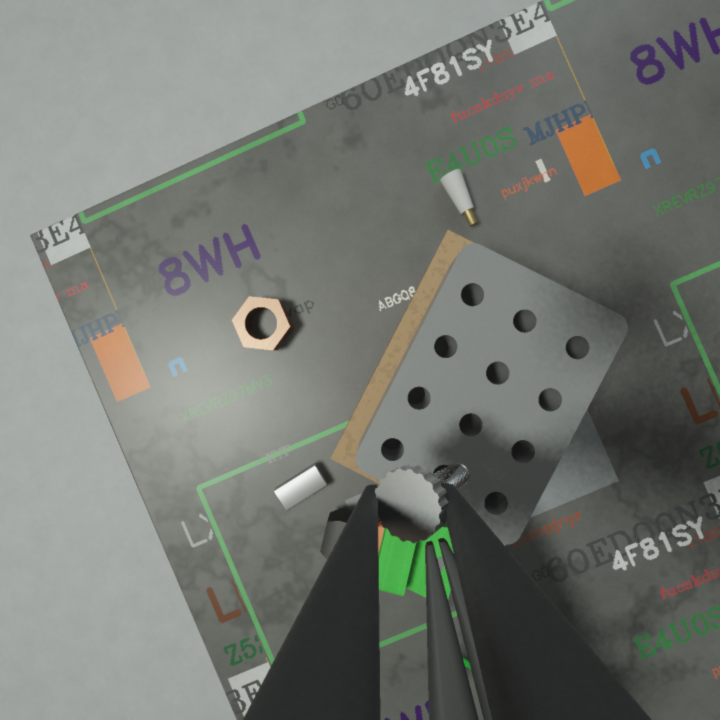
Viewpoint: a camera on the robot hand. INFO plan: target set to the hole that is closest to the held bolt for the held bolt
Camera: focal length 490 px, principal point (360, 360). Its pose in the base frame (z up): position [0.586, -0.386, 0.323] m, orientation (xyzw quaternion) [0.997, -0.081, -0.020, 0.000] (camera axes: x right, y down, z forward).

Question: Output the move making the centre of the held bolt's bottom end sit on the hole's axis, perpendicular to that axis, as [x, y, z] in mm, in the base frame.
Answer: [-1.9, -7.5, 0.0]

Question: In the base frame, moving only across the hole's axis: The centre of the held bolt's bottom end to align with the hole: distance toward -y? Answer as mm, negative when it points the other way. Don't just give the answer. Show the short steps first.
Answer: Move to the right ≈ -0.7 mm, along [0.99, -0.16, 0.00]
Move toward the bottom of the picture ≈ 7.7 mm, along [-0.16, -0.99, 0.00]
y: -0.7 × -0.16 + 7.7 × -0.99 = -7.5 mm
Answer: +7.5

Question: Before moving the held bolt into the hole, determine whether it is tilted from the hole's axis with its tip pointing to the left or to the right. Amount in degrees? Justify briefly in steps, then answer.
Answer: Tip at (458, 474)
30 mm back along its center line: (420, 497)
If it were straight, that would be at (476, 501)
The difference has a component of 53.7 px to the left
At about 3.72 px/mm, that's 53.7 / 3.72 = 14.4 mm
Its back end leans asin(14.4 / 30) = 29° that way, so its tip points to the right
Answer: 29° right

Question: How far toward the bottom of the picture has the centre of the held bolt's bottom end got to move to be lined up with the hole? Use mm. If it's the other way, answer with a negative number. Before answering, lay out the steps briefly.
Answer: Tip at (458, 474), hole at (444, 476)
Gap along the axis ≈ 29.5 mm
Pushed straight in, it lands at (445, 456)
Its miss has a component of 19.8 px toward the top of the picture
Scale that way ≈ 2.58 px/mm
Offset = 19.8 / 2.58 = 7.7 mm
Answer: +7.7

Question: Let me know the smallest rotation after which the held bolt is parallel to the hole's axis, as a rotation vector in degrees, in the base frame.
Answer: [5, 28, 0]
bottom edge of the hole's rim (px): (444, 487)
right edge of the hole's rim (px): (455, 476)
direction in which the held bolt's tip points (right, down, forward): [0.51, 0.00, 0.86]
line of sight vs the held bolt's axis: 24°
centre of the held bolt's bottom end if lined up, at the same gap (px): (456, 498)
